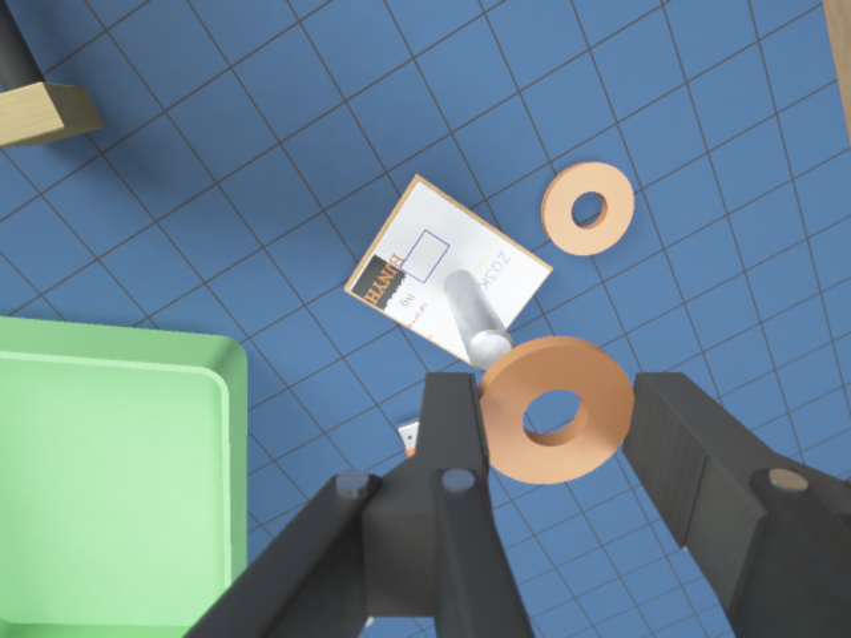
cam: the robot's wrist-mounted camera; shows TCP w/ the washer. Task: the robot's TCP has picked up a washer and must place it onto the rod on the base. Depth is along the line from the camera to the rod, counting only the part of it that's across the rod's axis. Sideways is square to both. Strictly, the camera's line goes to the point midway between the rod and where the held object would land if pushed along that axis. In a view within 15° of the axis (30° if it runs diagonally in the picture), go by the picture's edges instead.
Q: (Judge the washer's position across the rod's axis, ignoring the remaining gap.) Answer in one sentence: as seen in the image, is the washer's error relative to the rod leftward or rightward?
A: Its error is rightward.

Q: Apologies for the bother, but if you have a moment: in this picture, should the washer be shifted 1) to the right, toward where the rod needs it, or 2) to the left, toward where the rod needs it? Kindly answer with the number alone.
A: 2

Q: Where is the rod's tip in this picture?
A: x=492, y=353

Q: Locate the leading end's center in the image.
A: x=548, y=406

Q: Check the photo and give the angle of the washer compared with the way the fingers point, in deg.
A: 5°

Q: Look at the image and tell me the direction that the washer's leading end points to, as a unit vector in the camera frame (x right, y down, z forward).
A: [-0.08, -0.38, 0.92]

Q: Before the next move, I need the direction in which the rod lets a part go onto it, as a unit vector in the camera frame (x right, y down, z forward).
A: [-0.08, -0.38, 0.92]

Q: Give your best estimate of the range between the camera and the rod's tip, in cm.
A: 14.1 cm

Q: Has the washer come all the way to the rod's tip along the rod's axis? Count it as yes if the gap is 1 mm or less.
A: no

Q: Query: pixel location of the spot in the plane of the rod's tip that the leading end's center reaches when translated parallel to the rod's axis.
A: x=515, y=351
